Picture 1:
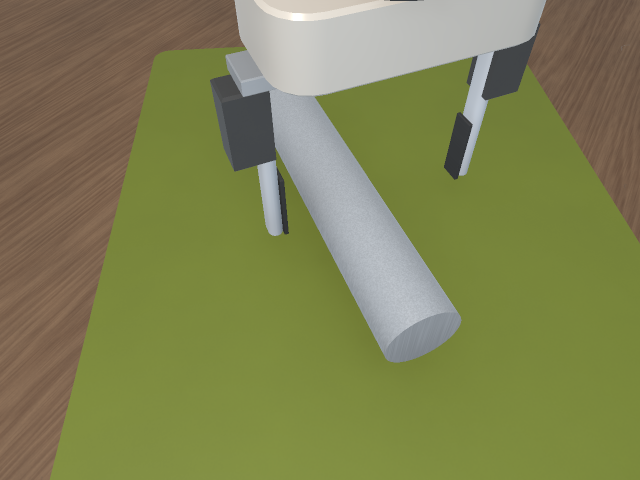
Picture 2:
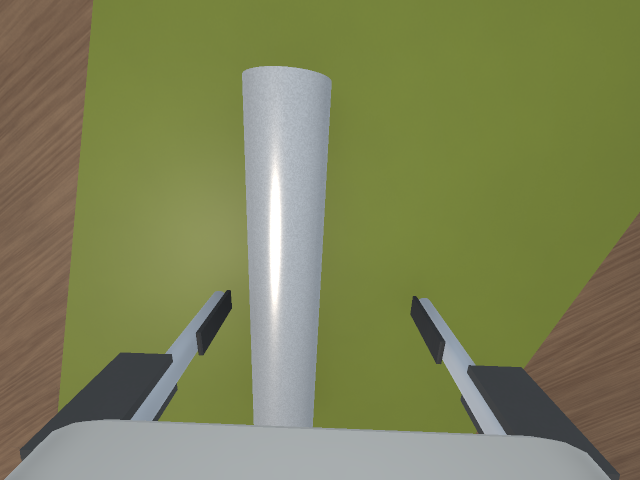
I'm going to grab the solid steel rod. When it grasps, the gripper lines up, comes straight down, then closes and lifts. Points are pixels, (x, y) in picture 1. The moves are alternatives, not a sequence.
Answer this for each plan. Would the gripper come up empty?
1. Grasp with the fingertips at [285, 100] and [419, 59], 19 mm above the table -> Yes
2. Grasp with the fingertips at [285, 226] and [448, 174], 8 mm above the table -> No
